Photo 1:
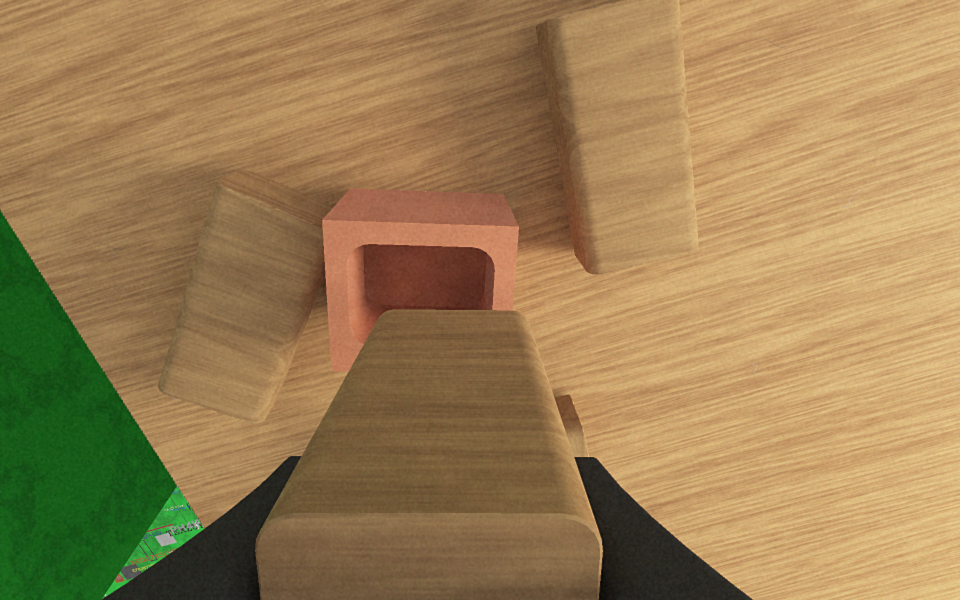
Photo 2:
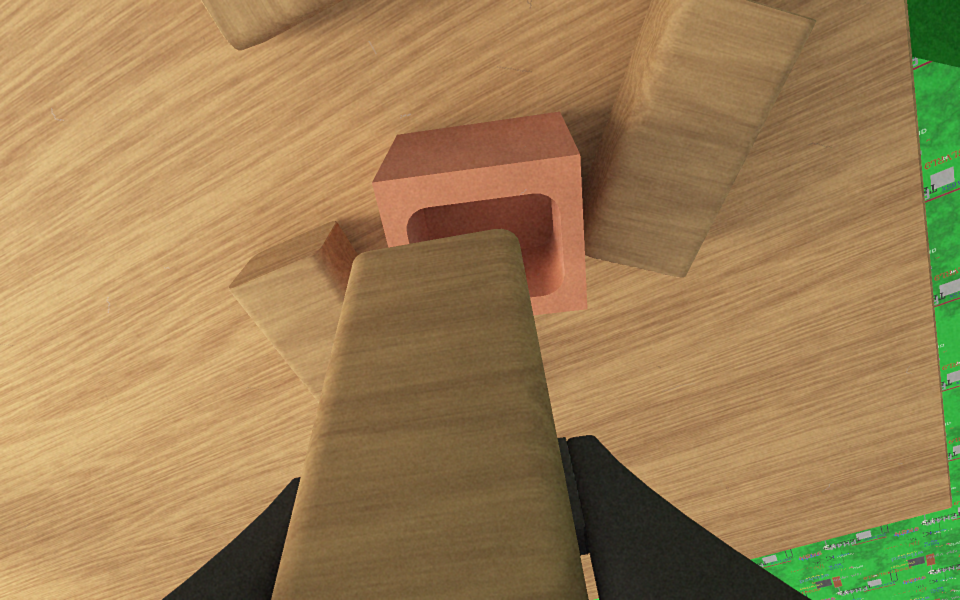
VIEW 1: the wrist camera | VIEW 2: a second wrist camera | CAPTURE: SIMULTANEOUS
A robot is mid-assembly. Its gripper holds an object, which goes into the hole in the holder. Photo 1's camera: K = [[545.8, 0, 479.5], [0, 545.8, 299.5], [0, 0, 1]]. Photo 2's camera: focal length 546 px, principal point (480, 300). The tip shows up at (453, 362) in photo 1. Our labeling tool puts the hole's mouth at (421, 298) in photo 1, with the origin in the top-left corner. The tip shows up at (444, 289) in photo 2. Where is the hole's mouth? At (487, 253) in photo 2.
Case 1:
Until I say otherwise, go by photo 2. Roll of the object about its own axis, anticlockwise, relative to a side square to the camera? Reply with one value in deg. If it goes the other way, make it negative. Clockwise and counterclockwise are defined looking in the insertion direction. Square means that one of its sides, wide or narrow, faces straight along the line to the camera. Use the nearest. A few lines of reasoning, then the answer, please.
Across its tip, its midline runs from (366, 301) to (522, 275)
Square to the camera, that would run from (363, 288) to (523, 289)
So it's rolled about 13° anticlockwise
=> 13
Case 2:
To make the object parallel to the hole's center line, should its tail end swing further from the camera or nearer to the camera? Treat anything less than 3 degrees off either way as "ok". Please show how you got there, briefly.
If it were straight, the object would be seen about 31° from end-on
It's seen about 37° from end-on
Its tail end leans 37 - 31 = 6° further from the camera, so its tip points nearer to the camera
=> nearer
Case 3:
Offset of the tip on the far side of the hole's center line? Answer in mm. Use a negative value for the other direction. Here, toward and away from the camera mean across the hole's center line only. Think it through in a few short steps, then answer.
Photo 2: tip at (444, 289), hole at (487, 253)
Photo 1: tip at (453, 362), hole at (421, 298)
Let g be the gap along the axis, d the offset away from photo 2's camera, and s the offset to the right in photo 2
s ≈ -11.7 mm
In photo 2 it looks 9.3 mm out along the axis: 0.45 g + 0.89 d + 0.07 s = 9.3
In photo 1 it looks 16.9 mm out along the axis: 0.38 g - 0.92 d - 0.1 s = 16.9
Solving: g = 31.0 mm, d = -4.3 mm
=> -4.3
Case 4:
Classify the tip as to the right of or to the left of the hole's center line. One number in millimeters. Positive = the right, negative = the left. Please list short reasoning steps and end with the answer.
Tip at (444, 289), hole at (487, 253)
Gap along the axis ≈ 30.8 mm
Pushed straight in, it lands at (450, 238)
Its miss has a component of 37.3 px to the left
Scale that way ≈ 3.19 px/mm
Offset = 37.3 / 3.19 = 11.7 mm
=> -11.7
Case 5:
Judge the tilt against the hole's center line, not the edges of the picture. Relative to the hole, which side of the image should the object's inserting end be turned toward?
Right
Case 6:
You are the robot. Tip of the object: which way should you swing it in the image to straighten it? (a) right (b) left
a
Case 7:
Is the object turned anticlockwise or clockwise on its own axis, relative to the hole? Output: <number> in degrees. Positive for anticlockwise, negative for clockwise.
2
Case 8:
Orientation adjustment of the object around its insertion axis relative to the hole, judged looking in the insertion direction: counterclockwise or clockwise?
clockwise
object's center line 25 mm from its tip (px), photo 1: (449, 401)
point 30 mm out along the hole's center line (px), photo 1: (416, 338)
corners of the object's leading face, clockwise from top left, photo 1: (376, 310), (529, 311), (525, 411), (380, 411)
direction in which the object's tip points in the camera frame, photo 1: [-0.01, -0.26, 0.96]
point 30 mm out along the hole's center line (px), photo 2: (487, 304)
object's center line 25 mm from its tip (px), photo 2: (443, 355)
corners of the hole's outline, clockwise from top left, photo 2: (401, 210), (558, 190), (566, 293), (424, 309)
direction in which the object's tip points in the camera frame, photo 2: [-0.05, -0.62, 0.79]
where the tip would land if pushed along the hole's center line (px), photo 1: (452, 318)
